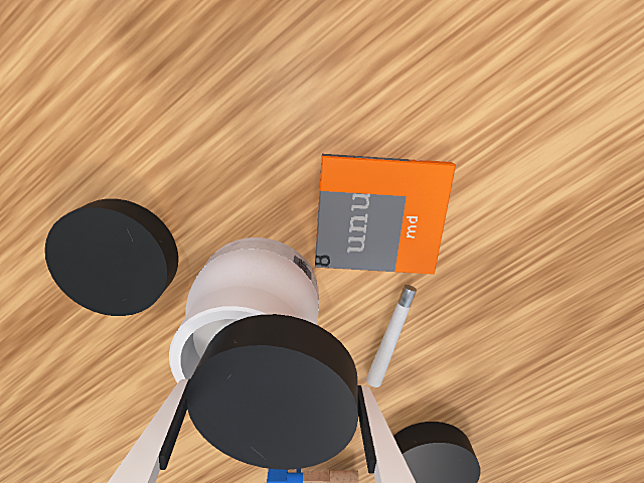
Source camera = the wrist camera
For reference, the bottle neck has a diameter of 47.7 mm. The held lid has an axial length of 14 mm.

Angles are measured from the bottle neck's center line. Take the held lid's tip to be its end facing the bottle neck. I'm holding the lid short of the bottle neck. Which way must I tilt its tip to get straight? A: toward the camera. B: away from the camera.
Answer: B
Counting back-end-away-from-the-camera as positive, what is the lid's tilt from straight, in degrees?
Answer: 5 degrees
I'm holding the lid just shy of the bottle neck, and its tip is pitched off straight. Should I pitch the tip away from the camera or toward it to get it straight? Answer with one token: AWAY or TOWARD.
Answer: AWAY
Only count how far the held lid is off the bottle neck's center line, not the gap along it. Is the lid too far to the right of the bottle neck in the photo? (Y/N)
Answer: Y
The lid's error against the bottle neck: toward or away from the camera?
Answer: Toward
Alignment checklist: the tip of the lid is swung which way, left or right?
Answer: right
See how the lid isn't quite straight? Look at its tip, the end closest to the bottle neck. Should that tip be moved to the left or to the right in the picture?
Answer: Left
